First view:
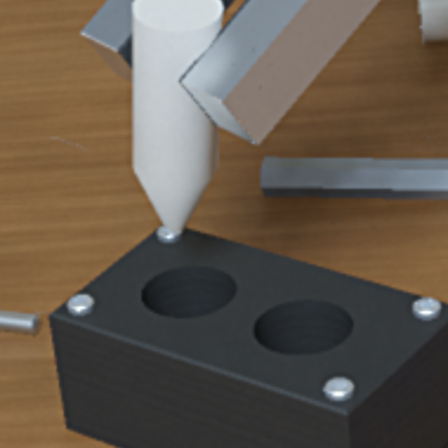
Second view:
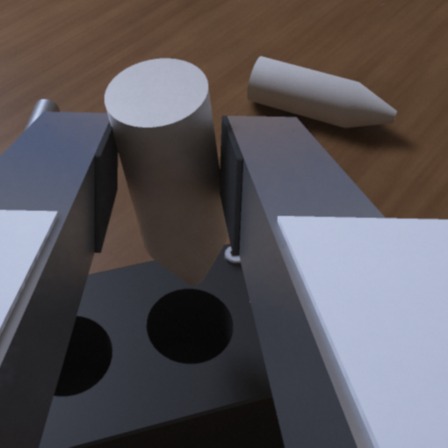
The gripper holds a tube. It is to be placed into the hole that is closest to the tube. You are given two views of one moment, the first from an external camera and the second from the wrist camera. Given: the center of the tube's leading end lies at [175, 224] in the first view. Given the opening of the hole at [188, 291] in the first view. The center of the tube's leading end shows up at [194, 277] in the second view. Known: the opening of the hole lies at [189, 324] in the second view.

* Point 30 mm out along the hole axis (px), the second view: [192, 248]

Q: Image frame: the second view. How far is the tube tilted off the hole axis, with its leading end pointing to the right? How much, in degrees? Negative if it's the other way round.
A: 8
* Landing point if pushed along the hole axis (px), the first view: [183, 292]
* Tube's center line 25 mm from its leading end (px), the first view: [176, 134]

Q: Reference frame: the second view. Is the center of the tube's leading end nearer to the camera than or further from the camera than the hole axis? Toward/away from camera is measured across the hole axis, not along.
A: Further

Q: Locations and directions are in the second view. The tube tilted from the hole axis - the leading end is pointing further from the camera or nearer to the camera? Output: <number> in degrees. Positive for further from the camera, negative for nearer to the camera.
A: 2

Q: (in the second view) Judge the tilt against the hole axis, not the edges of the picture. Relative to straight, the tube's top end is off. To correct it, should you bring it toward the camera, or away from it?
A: away
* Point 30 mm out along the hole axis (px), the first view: [174, 179]
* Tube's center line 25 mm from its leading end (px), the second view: [180, 208]
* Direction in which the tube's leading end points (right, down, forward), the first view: [0.08, 0.81, 0.58]
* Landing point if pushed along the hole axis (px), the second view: [192, 321]
